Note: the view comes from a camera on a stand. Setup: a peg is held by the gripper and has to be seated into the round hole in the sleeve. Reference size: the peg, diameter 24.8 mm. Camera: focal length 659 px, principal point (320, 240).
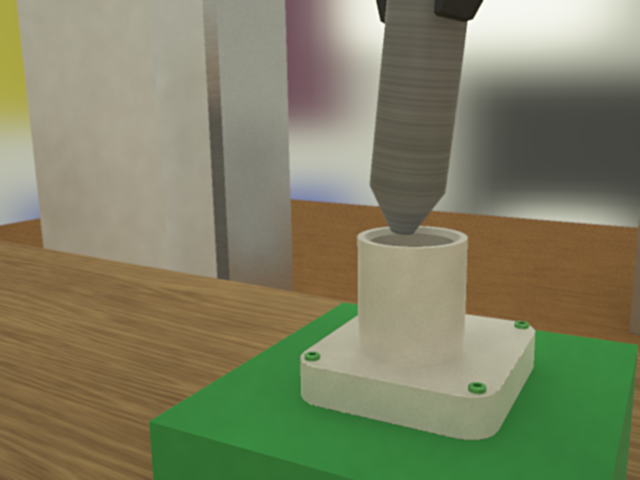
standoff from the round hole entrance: 0.6 mm
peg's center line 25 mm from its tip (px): (410, 157)
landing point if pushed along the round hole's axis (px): (402, 233)
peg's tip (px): (402, 231)
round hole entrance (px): (411, 236)
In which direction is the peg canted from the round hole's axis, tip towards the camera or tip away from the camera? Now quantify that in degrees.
5° away
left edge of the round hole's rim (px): (369, 235)
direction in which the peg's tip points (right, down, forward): [-0.07, 0.95, 0.31]
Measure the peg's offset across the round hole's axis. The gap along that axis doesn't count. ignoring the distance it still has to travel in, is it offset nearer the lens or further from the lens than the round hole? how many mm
further from the lens, 4.8 mm
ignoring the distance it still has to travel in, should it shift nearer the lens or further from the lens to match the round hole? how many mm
nearer the lens, 4.8 mm
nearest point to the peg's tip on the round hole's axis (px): (412, 234)
